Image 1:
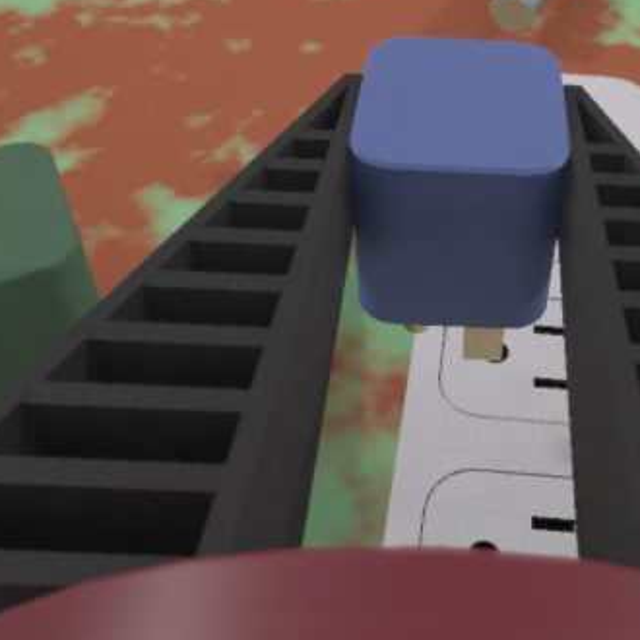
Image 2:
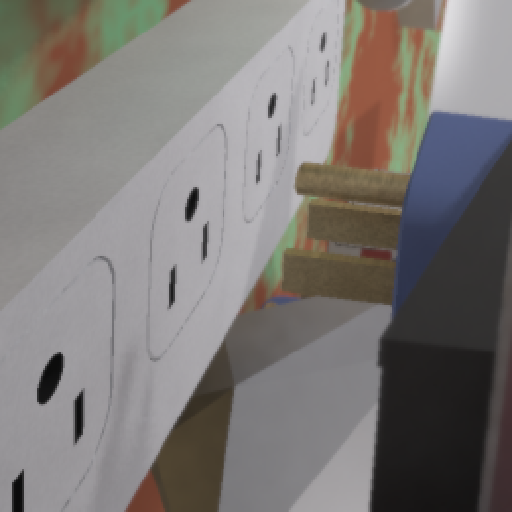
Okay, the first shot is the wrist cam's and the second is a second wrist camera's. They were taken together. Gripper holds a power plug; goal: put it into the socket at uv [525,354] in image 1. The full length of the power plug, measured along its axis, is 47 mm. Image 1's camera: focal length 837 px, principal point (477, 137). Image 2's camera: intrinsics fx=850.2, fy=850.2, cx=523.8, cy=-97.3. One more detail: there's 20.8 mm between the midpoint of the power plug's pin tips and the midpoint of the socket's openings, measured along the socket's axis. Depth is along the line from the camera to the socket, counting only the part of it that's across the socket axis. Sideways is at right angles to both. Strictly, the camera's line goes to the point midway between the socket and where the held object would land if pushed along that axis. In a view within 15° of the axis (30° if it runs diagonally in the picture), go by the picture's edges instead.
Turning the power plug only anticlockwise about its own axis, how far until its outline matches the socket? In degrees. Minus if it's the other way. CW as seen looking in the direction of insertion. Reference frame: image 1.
-3
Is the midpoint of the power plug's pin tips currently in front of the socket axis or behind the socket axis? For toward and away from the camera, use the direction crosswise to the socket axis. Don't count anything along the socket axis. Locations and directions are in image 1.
In front
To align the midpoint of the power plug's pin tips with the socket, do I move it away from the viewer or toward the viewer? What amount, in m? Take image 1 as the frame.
0.012 m away
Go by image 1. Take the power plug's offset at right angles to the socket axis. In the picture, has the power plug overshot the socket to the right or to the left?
It has overshot to the left.
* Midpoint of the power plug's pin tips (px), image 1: (451, 325)
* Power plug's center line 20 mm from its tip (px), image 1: (455, 240)
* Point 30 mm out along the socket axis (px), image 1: (539, 244)
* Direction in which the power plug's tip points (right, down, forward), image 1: [-0.05, 0.79, 0.61]
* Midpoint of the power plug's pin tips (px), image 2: (296, 212)
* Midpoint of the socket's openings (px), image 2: (190, 236)
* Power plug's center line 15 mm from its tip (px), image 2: (394, 225)
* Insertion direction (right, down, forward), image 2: [-0.99, -0.12, 0.02]
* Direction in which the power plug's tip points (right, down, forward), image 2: [-0.99, -0.12, 0.02]
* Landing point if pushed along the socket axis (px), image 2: (161, 195)
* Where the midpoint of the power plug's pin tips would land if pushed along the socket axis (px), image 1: (448, 399)
